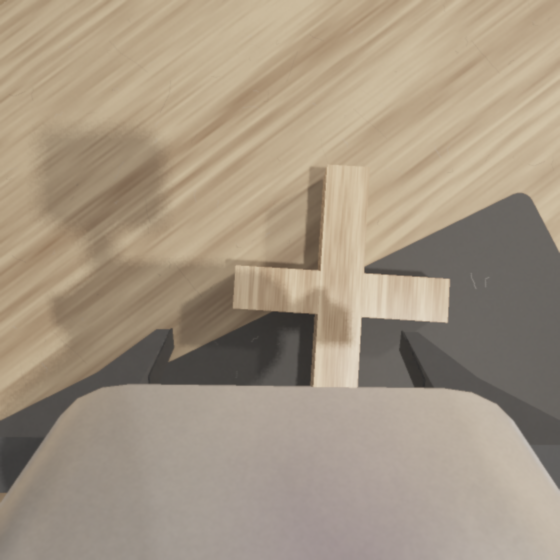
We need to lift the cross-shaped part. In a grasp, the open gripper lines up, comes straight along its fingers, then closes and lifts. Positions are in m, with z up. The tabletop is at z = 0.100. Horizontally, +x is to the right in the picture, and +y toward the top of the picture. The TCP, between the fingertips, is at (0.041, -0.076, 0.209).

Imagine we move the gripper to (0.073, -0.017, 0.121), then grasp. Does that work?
Yes

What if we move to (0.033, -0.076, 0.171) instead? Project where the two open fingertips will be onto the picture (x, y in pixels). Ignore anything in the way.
(176, 331) and (360, 333)

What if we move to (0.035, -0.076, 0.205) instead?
(159, 336) and (380, 339)
